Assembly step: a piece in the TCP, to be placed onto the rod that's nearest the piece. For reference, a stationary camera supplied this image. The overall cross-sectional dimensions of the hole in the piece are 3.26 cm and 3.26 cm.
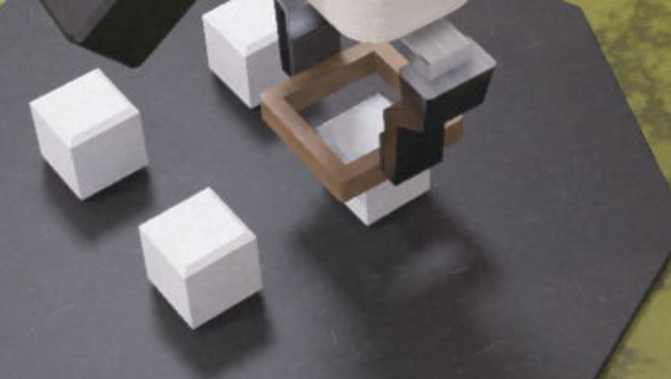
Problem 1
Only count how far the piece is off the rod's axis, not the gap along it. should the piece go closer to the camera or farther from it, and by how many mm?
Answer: farther from the camera, 2.1 mm
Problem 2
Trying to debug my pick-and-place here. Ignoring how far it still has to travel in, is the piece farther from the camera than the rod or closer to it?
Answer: Closer
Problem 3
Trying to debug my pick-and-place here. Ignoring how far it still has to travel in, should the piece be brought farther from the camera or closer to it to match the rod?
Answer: Farther
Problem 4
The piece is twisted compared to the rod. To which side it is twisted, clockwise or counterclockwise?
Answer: Clockwise
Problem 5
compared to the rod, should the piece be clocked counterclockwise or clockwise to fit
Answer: counterclockwise
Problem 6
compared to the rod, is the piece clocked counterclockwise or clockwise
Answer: clockwise
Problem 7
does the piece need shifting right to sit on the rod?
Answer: yes
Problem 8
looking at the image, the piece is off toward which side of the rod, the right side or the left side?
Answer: the left side
